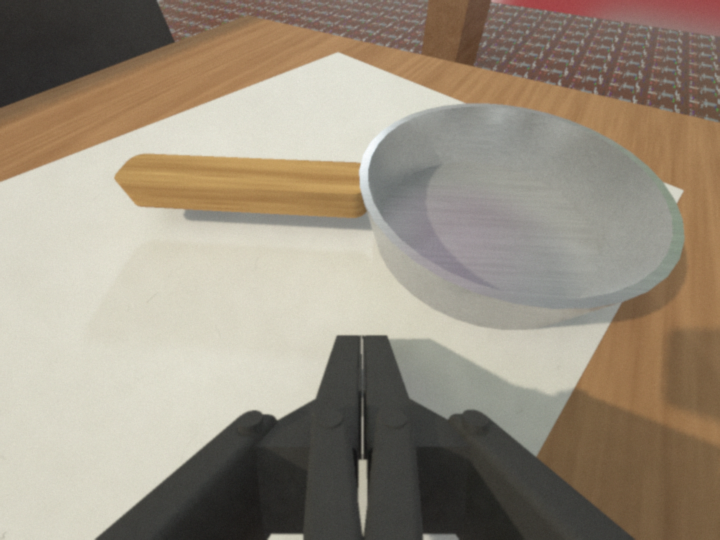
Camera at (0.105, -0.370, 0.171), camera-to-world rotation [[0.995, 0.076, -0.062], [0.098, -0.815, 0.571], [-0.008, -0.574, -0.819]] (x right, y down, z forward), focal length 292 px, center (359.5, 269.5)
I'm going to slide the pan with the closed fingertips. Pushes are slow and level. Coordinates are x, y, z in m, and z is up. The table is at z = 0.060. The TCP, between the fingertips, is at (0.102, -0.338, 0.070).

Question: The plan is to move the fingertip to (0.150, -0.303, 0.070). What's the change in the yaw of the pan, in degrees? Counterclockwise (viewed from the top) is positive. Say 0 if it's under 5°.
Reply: 21

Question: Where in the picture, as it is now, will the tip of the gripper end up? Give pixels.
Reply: (490, 288)

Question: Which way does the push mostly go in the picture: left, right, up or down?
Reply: right
